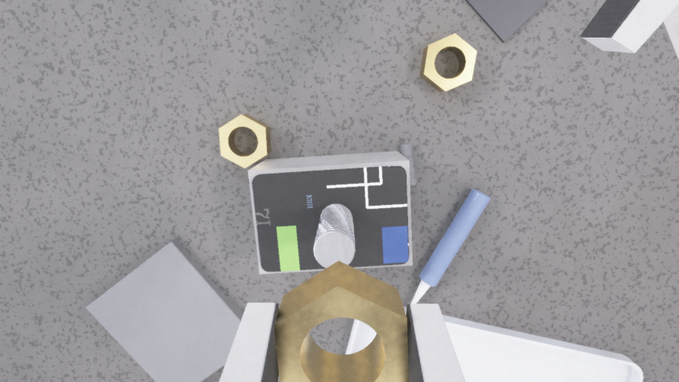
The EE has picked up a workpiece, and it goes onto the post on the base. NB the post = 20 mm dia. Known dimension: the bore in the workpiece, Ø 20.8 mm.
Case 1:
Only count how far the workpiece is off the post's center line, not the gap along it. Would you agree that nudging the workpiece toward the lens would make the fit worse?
Yes

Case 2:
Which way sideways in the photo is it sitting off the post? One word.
right

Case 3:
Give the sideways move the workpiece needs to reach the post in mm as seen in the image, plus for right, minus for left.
-4.0 mm

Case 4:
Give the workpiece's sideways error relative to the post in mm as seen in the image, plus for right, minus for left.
+4.0 mm
